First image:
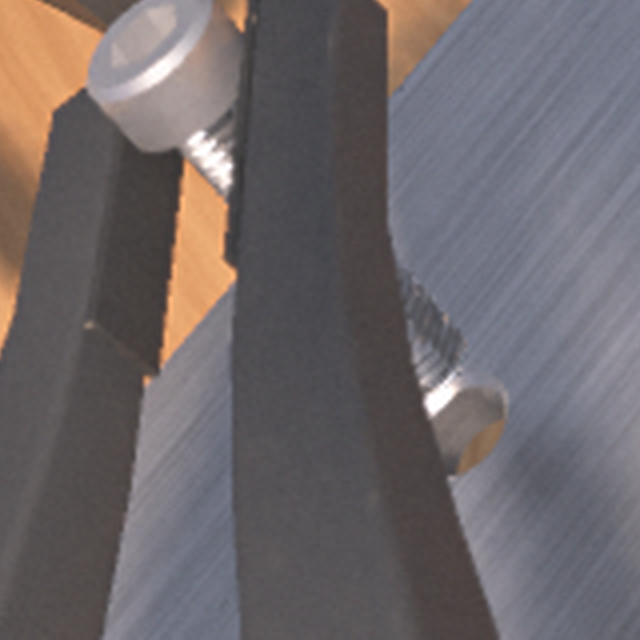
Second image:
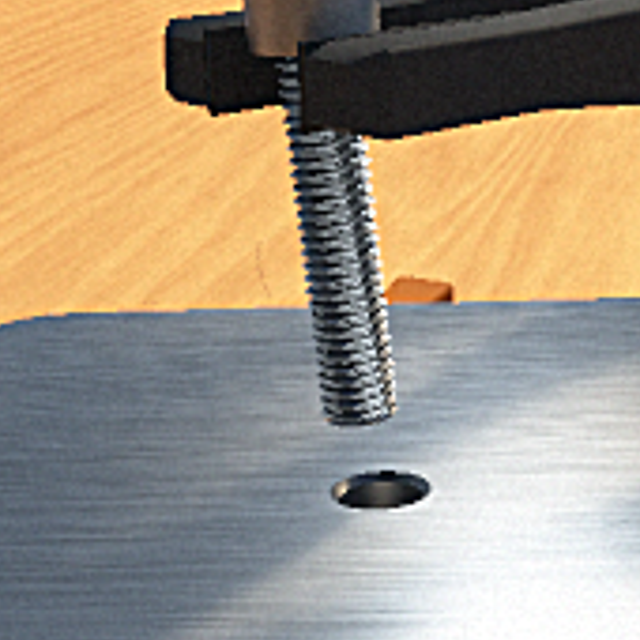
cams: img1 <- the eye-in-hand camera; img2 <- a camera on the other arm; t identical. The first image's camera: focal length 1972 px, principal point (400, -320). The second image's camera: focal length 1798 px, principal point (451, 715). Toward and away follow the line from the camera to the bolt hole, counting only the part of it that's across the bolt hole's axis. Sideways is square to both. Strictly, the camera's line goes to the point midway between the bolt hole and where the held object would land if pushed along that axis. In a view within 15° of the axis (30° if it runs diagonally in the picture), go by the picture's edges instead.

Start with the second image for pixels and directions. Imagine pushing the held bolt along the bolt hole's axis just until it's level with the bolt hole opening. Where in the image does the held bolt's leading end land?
(364, 485)

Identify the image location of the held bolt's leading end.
(359, 414)

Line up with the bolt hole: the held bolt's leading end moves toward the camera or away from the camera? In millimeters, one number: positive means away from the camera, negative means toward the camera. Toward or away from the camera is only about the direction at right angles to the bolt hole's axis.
-1.1

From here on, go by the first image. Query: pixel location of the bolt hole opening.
(459, 424)

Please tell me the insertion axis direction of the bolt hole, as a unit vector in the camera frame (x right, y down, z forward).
[0.56, 0.71, 0.43]

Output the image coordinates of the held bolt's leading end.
(431, 365)

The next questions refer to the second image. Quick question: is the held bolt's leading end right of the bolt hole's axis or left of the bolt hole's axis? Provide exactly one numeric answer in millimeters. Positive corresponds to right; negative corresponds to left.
-1.2

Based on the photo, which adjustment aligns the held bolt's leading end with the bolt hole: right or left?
Right

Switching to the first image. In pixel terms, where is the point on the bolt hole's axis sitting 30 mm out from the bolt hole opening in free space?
(195, 157)

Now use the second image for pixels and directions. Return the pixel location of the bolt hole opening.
(380, 490)

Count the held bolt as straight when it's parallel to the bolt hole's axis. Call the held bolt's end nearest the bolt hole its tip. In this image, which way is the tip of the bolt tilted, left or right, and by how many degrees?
Right, 2.8 degrees

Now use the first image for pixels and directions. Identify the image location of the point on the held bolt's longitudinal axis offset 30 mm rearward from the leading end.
(169, 65)

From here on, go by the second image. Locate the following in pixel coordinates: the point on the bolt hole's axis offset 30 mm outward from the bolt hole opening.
(355, 94)

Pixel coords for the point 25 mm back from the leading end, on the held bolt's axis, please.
(319, 80)

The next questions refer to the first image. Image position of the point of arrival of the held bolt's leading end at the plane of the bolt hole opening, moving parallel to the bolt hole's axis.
(479, 414)
